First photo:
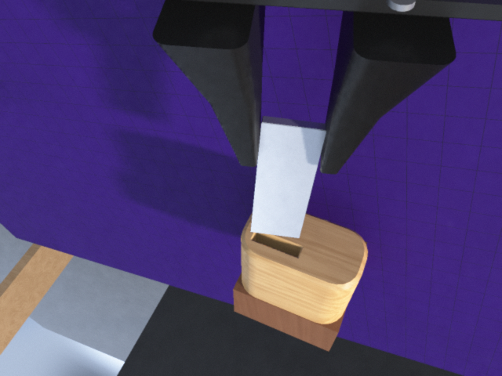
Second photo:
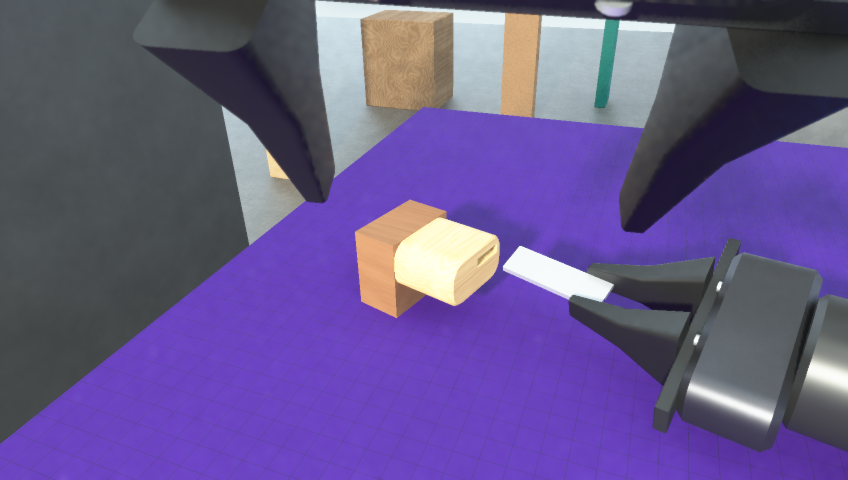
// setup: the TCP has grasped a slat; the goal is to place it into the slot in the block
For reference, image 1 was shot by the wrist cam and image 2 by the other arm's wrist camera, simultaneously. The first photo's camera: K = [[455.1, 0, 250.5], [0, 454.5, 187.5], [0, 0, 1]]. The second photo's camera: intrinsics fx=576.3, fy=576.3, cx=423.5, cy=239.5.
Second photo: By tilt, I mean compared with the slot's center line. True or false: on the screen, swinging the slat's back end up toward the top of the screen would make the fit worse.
False
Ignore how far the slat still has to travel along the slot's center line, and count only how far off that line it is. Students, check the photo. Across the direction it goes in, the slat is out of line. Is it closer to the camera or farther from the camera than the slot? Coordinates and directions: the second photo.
Closer
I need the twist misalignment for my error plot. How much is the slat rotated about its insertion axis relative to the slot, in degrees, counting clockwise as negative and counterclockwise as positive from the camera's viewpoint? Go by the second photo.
16°
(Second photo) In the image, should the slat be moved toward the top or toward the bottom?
Bottom
